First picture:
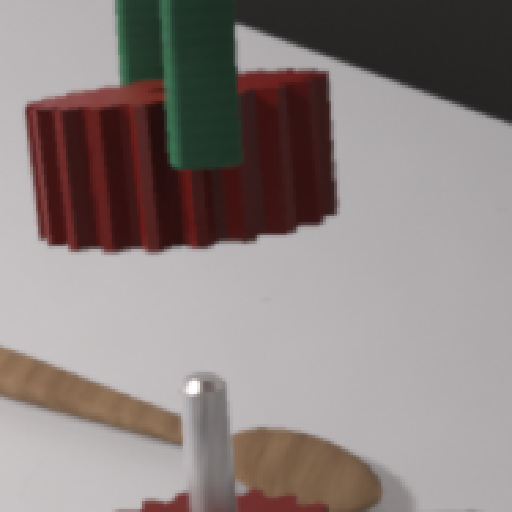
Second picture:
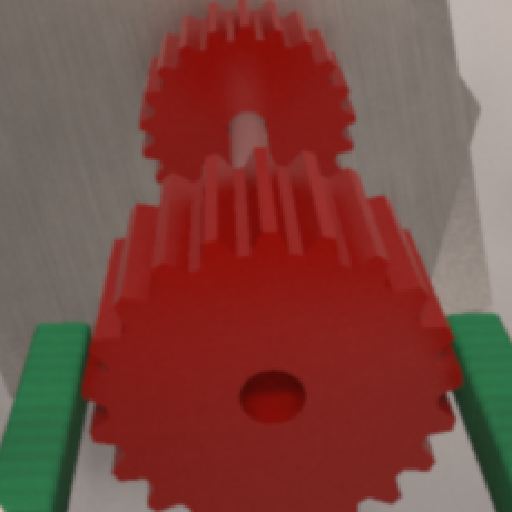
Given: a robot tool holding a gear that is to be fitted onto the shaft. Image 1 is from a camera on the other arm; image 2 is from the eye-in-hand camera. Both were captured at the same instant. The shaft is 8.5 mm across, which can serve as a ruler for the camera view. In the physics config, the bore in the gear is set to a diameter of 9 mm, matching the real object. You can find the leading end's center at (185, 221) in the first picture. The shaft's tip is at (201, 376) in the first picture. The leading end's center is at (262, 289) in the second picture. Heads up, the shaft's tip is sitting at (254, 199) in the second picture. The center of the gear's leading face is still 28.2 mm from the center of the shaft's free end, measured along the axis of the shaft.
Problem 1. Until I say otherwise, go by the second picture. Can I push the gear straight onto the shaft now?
Yes. It's lined up and straight, so guide it straight on.
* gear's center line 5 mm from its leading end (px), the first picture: (183, 192)
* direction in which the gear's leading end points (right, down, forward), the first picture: [0.12, 0.97, 0.19]
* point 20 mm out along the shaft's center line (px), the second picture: (260, 260)
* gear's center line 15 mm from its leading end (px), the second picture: (268, 354)
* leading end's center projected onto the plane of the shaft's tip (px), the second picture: (254, 198)
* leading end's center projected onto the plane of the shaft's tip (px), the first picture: (200, 377)

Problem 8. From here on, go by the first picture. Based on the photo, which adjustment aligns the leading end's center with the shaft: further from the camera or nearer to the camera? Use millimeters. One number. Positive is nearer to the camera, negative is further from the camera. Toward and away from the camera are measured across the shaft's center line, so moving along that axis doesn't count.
-0.1
